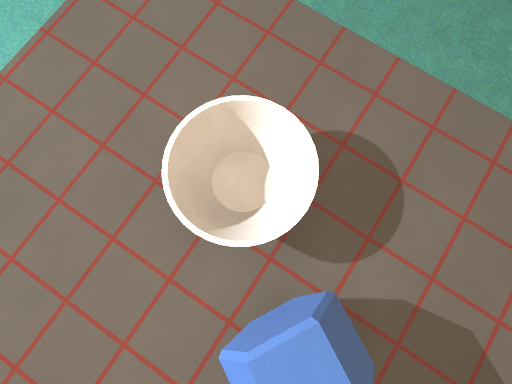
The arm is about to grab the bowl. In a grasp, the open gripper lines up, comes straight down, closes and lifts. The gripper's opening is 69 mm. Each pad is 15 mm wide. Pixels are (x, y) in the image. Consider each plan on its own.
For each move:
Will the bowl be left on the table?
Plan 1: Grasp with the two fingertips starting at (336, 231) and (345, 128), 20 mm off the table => Yes
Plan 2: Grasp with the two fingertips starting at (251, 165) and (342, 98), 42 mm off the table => Yes
